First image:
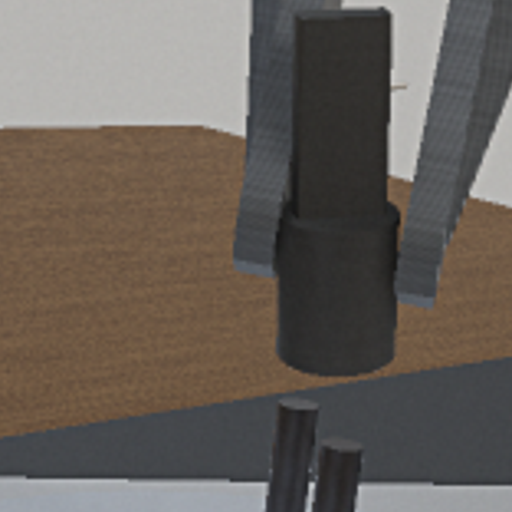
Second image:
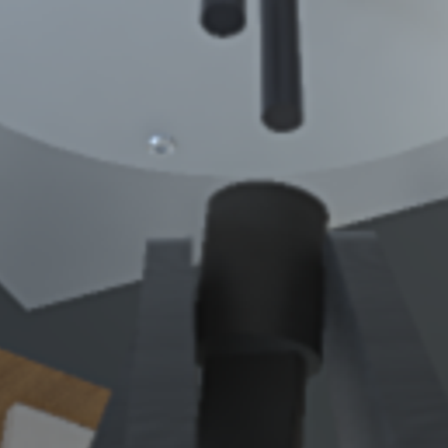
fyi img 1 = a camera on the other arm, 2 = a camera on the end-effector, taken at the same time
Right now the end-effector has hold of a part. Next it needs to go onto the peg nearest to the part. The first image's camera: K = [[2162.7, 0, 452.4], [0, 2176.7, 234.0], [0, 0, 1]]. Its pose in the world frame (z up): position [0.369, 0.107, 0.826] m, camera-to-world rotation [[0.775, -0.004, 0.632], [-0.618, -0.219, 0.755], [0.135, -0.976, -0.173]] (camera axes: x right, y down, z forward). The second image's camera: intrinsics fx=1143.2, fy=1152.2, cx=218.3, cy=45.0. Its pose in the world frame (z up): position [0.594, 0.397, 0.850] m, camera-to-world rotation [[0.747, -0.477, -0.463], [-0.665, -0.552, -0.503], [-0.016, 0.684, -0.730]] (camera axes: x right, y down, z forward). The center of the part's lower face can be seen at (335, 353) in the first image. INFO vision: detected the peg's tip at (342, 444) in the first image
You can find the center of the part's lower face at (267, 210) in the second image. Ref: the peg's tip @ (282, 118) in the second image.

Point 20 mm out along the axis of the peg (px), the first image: (362, 288)
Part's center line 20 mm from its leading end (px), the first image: (339, 199)
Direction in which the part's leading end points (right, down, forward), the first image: [-0.04, 0.94, 0.35]
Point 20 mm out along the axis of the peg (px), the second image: (287, 248)
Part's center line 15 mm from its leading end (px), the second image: (257, 329)
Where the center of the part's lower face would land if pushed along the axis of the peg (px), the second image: (266, 134)
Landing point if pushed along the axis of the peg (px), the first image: (323, 448)

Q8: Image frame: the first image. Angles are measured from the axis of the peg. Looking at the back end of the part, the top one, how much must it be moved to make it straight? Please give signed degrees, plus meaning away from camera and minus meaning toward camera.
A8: +10°

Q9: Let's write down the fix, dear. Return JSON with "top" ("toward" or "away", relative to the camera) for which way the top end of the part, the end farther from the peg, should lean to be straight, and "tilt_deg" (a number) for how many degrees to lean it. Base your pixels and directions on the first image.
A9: {"top": "away", "tilt_deg": 10}

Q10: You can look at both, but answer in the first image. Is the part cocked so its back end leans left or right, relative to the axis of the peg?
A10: Left

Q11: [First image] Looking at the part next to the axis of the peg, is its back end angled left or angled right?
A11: Left

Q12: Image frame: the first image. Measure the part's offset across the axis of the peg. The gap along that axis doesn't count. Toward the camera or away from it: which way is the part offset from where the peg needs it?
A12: Toward

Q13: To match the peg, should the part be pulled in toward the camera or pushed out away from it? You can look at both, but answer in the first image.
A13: Pushed out

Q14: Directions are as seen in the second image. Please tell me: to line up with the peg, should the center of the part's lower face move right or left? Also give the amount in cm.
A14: 0.2 cm right

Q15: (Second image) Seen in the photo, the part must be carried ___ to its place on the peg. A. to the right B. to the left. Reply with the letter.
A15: A

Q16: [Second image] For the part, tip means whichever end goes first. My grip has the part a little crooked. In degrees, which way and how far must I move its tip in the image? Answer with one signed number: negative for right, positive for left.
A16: 5°

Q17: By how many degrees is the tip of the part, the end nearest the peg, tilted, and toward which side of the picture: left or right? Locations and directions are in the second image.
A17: 5° to the right
